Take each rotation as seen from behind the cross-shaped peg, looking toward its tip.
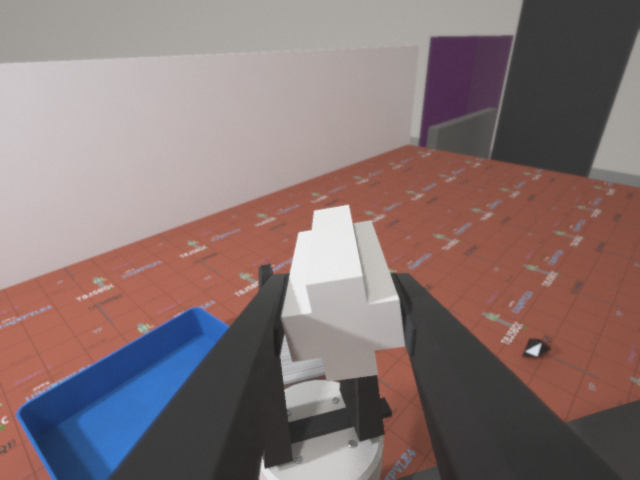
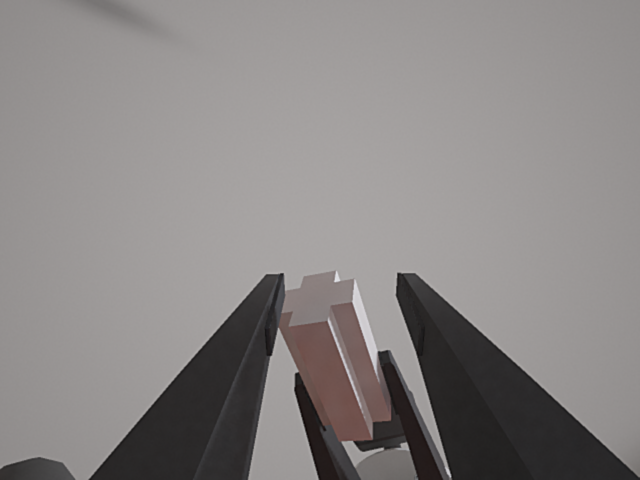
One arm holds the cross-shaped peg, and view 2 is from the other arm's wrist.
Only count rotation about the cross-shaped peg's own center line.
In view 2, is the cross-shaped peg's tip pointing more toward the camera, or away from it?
toward

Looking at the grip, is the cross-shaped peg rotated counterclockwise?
yes

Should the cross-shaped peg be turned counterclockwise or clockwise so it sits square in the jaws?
clockwise
